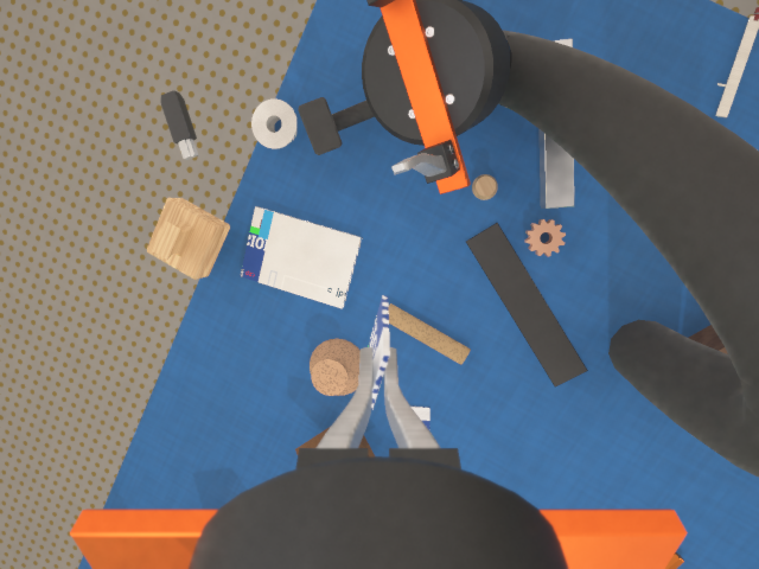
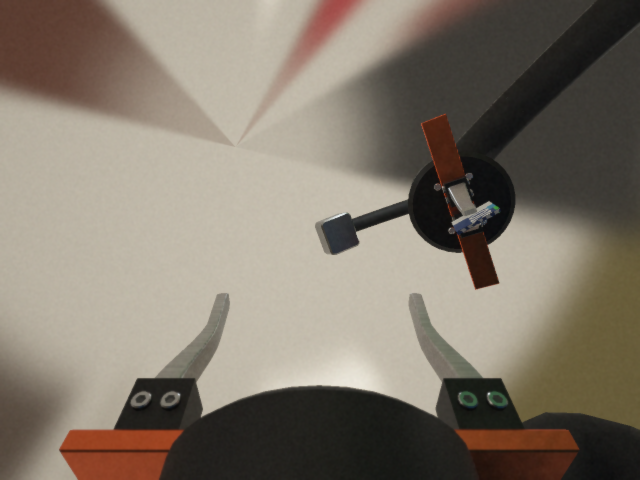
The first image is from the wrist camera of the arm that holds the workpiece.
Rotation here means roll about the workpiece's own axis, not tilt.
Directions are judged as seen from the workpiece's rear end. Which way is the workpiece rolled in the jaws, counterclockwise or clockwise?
clockwise

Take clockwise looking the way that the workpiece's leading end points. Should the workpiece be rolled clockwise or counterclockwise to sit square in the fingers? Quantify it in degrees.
counterclockwise, 13°

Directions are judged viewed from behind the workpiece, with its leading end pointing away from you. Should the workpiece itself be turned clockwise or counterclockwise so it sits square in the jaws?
counterclockwise
